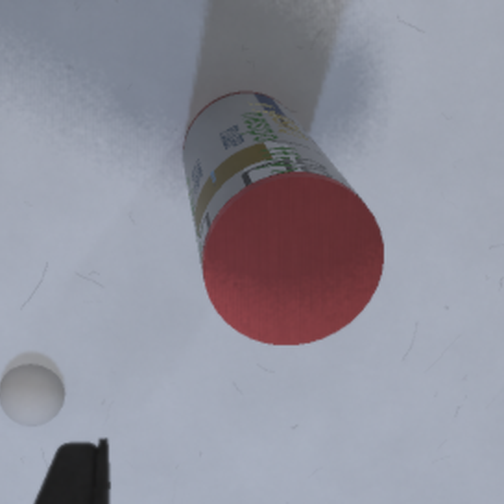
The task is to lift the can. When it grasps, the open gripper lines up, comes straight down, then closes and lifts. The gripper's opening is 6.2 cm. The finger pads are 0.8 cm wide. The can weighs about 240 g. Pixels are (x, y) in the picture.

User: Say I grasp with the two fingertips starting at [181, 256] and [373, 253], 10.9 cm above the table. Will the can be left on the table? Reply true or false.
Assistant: false
